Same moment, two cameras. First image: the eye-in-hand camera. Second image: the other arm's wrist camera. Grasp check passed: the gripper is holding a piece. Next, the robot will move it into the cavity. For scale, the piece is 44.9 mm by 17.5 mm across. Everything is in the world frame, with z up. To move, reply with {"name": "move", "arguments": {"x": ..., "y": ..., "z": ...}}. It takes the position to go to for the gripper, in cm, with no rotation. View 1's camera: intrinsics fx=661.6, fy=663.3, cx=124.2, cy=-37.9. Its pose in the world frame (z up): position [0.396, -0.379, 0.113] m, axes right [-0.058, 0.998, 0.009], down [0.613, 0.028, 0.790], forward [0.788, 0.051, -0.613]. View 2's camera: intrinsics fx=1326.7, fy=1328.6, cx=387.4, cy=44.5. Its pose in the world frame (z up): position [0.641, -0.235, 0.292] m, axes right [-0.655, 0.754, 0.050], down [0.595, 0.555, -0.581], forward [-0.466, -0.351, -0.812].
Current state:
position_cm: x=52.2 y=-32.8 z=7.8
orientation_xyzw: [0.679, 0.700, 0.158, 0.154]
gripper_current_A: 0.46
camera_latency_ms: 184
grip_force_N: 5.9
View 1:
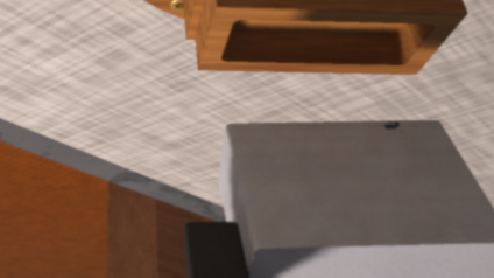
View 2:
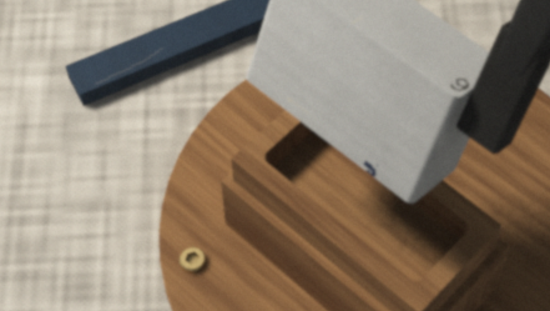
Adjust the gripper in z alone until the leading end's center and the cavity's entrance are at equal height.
{"name": "move", "arguments": {"x": 52.2, "y": -32.8, "z": 5.2}}

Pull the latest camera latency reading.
184 ms
